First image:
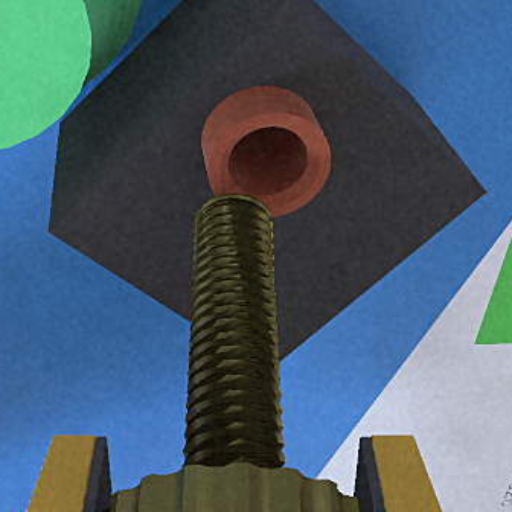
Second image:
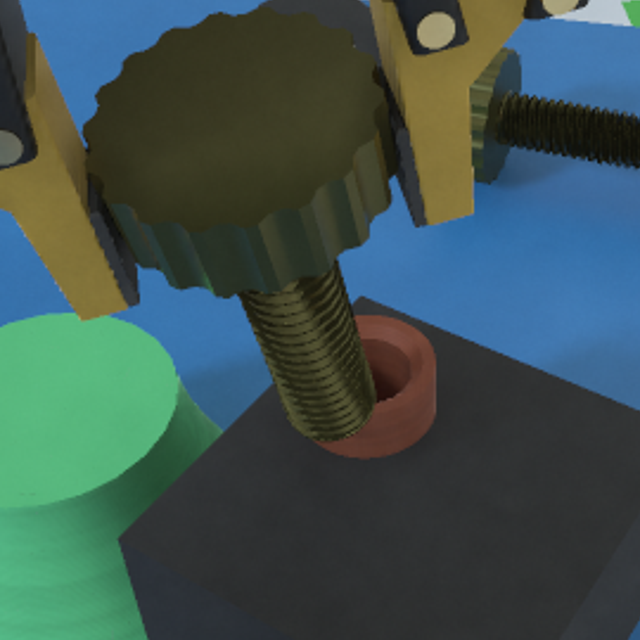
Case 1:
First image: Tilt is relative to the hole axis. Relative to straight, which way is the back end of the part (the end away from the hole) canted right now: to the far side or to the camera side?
Far side

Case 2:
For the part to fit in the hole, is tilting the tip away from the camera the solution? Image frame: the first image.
Yes

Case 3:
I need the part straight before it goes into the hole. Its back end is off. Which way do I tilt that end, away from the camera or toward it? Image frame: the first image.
Toward the camera.

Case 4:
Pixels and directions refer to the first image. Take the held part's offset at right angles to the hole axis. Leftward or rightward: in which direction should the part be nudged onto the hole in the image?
Rightward

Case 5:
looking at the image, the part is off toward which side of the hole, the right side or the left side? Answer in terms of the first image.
the left side

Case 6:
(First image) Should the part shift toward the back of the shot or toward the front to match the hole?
Toward the front

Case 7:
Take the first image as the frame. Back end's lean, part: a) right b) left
b
